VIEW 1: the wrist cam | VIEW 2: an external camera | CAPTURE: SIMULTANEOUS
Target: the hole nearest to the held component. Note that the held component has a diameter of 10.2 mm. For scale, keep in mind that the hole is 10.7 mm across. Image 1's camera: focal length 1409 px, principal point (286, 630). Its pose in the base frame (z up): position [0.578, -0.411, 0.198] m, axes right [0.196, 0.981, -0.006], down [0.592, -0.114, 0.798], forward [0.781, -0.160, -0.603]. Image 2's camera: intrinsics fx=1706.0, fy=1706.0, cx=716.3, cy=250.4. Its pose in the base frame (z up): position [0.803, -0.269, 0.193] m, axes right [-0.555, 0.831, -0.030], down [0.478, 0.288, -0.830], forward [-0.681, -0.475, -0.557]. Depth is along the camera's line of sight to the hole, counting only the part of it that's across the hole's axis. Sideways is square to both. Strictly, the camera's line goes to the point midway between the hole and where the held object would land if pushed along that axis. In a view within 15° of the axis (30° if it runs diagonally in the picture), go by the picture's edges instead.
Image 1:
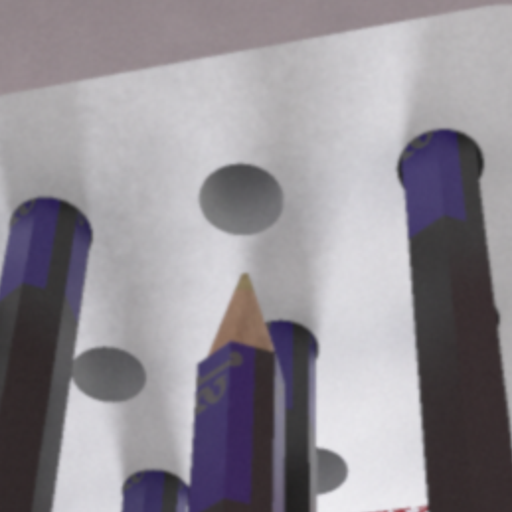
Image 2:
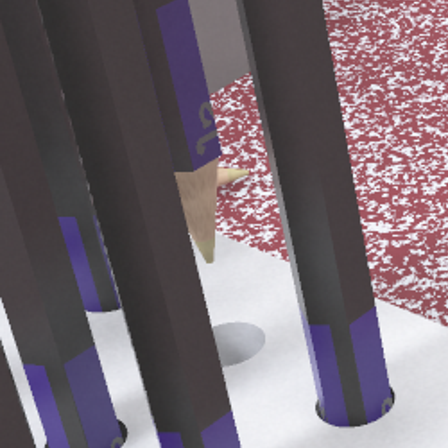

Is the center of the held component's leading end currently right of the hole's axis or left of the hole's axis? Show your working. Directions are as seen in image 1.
Leading end at (244, 275), hole at (241, 200)
Gap along the axis ≈ 14.6 mm
Pushed straight in, it lands at (247, 200)
Its miss has a component of 6.3 px right
Scale that way ≈ 8.01 px/mm
Offset = 6.3 / 8.01 = 0.8 mm
So: right
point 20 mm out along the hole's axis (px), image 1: (237, 305)
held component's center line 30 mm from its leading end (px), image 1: (238, 458)
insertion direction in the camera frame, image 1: [0.01, -0.80, 0.60]
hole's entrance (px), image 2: (227, 344)
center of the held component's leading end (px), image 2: (210, 261)
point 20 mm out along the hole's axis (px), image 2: (199, 226)
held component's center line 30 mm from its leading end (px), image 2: (163, 67)
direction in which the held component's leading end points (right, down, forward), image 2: [0.03, 0.83, 0.56]
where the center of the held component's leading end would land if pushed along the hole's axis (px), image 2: (230, 346)
